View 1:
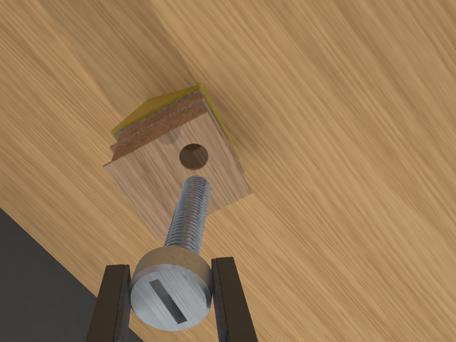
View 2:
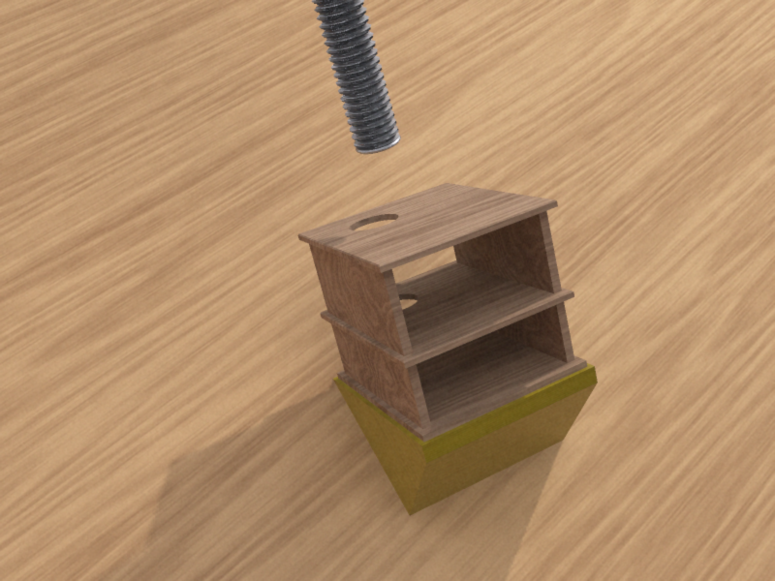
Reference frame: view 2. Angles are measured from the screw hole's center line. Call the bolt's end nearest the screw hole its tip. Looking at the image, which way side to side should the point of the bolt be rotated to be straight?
Left
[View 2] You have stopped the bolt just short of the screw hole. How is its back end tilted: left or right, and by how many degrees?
Left, 1.9°
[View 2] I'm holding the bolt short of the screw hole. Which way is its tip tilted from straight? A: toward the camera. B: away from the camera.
B
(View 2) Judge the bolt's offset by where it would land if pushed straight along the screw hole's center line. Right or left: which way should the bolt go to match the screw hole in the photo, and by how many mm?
Left, 8 mm
